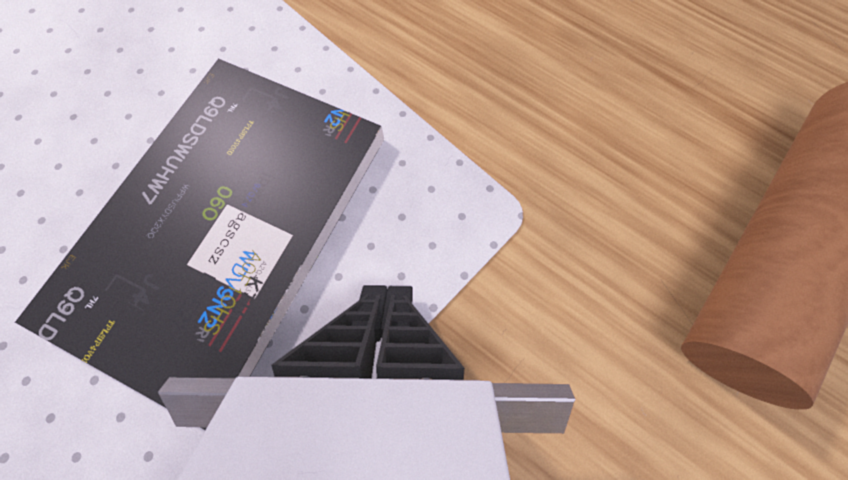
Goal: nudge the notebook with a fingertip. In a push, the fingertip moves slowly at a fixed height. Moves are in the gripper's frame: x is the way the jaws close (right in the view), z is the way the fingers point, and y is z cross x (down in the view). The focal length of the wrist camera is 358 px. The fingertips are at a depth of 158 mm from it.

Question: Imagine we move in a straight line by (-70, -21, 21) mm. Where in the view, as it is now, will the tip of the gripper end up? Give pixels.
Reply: (240, 226)

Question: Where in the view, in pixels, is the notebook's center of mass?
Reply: (220, 220)

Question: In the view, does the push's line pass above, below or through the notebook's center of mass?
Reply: Through it

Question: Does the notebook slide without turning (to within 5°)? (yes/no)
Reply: yes

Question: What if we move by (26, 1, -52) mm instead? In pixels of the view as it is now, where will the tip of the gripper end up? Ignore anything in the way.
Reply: (454, 395)

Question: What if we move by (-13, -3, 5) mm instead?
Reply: (360, 278)
